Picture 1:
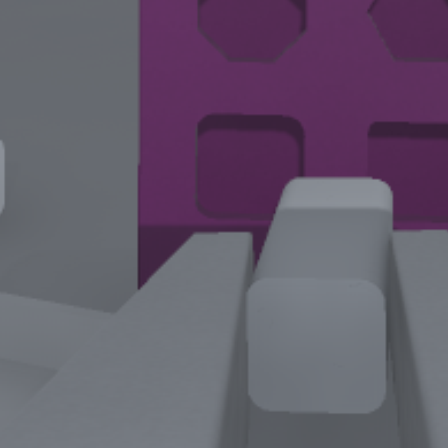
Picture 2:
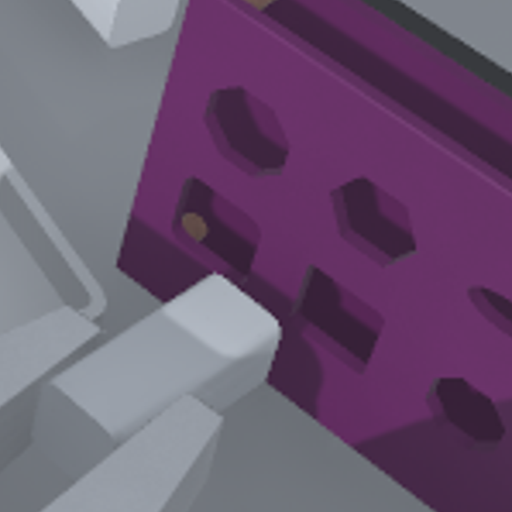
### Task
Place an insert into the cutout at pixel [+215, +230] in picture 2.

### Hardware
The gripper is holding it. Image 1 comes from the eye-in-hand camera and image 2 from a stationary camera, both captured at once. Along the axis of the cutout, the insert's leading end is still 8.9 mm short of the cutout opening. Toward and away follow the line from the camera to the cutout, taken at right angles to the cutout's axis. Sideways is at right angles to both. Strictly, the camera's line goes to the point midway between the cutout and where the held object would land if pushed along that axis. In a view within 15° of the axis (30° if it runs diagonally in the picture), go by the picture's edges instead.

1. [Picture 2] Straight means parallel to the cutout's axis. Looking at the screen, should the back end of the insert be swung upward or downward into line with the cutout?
downward

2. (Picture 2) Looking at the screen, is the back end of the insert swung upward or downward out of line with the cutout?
upward

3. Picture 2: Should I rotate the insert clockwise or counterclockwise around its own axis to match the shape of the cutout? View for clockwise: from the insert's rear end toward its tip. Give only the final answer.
clockwise

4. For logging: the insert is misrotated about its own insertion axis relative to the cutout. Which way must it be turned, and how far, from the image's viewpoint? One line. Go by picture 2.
clockwise 2 degrees

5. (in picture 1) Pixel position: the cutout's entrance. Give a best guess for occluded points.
[249, 167]

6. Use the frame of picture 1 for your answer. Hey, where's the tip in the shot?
[337, 231]

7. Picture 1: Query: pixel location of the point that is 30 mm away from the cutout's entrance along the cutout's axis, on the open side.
[232, 244]

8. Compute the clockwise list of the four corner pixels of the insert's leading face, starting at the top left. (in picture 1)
[282, 177], [392, 178], [393, 286], [283, 284]

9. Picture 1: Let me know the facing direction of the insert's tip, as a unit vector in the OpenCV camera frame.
[0.09, -0.11, 0.99]

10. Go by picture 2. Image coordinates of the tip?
[236, 328]

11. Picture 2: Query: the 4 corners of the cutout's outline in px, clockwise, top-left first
[187, 170], [264, 226], [243, 290], [168, 234]

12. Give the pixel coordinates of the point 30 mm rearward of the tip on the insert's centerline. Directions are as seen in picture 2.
[111, 413]

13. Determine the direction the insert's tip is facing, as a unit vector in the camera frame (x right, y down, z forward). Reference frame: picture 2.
[0.77, -0.37, 0.52]

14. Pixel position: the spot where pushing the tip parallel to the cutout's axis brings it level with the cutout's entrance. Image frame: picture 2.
[270, 300]

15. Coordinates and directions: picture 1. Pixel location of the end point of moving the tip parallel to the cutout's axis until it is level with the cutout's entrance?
[338, 209]

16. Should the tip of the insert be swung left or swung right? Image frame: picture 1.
It should be swung left.

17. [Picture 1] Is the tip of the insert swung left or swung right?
It's swung right.
